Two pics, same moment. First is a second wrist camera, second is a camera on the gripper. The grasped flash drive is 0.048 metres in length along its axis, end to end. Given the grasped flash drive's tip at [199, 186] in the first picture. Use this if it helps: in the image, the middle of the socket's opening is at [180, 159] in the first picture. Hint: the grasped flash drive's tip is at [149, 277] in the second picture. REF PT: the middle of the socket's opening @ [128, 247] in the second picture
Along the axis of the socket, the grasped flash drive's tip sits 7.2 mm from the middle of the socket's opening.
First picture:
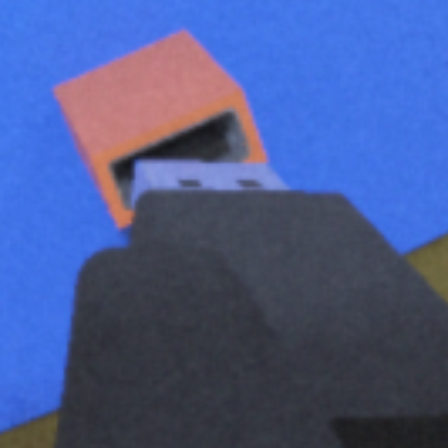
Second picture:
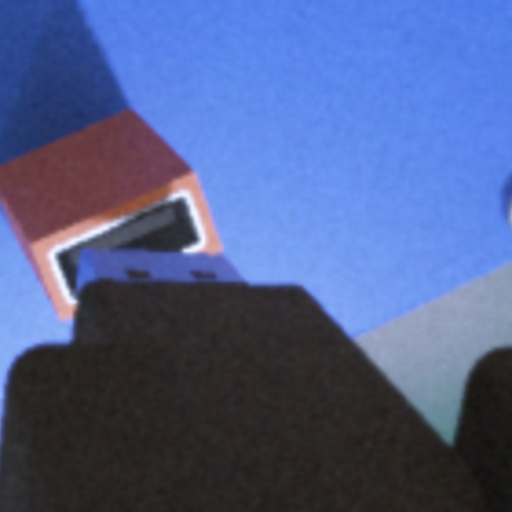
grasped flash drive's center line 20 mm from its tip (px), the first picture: [266, 278]
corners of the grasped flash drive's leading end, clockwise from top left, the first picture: [135, 159], [268, 162], [261, 211], [129, 209]
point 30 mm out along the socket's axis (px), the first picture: [275, 293]
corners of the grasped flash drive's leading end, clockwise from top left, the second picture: [80, 248], [224, 252], [216, 305], [73, 301]
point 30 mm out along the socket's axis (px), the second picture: [233, 392]
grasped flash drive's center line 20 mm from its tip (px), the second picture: [218, 376]
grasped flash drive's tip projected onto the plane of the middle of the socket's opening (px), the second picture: [128, 248]
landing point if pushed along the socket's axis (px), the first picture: [180, 159]
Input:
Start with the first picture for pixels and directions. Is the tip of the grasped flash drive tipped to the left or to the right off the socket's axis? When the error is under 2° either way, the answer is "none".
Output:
none
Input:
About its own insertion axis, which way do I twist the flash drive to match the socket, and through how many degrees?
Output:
Counterclockwise, through 27 degrees.
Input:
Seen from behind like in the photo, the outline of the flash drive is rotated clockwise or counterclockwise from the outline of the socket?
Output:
clockwise
